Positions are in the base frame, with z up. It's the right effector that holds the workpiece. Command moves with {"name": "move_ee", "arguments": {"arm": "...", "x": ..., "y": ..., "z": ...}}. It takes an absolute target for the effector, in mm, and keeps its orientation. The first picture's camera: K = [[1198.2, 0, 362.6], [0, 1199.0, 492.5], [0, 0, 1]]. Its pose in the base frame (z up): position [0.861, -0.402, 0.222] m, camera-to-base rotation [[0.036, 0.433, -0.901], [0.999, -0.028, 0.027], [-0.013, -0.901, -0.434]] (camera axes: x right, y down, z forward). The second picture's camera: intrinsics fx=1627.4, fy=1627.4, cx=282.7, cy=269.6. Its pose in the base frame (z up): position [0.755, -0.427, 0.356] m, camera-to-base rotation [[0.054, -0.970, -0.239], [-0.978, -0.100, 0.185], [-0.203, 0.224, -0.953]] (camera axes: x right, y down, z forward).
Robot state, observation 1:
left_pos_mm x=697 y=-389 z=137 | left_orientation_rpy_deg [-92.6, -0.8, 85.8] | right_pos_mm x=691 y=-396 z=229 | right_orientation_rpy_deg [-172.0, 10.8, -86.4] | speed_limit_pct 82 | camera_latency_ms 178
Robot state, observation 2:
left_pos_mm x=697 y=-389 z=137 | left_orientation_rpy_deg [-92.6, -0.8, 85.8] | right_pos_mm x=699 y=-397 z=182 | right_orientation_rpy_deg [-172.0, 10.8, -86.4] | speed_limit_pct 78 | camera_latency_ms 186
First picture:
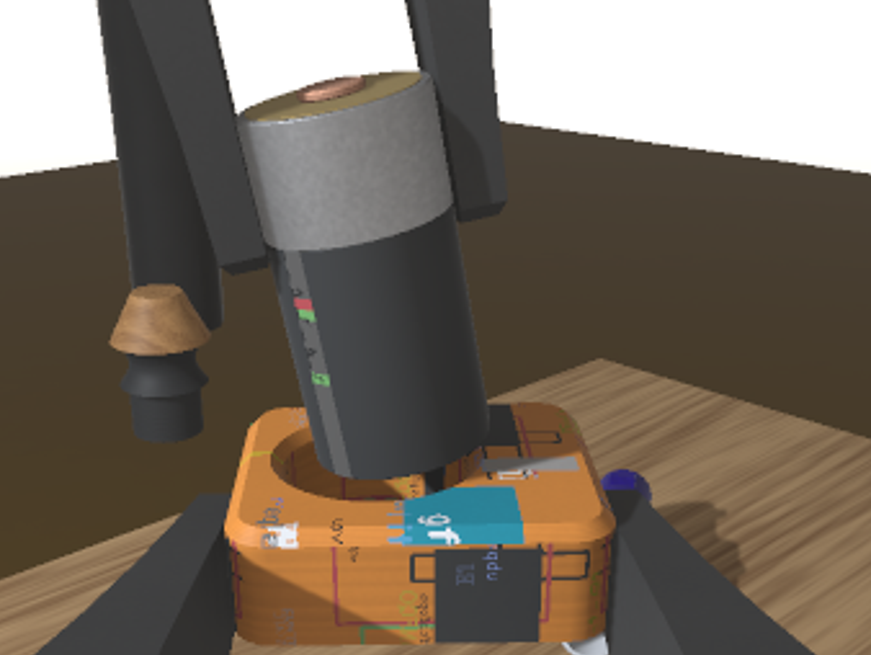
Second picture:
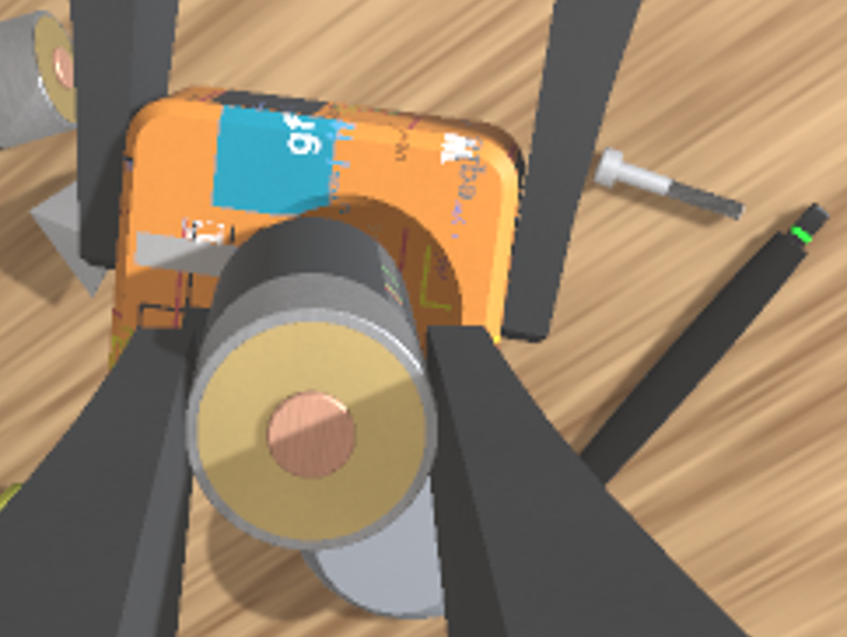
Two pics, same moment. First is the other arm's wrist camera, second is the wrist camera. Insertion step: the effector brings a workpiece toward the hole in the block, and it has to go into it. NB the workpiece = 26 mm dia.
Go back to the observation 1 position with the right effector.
{"name": "move_ee", "arguments": {"arm": "right", "x": 691, "y": -396, "z": 229}}
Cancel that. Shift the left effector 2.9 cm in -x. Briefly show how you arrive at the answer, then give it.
Now at x=697 y=-389 z=137
Move by x=-29 y=0 z=0
x: 697 - 29 = 668
y: -389 + 0 = -389
z: 137 + 0 = 137
So: {"name": "move_ee", "arguments": {"arm": "left", "x": 668, "y": -389, "z": 137}}
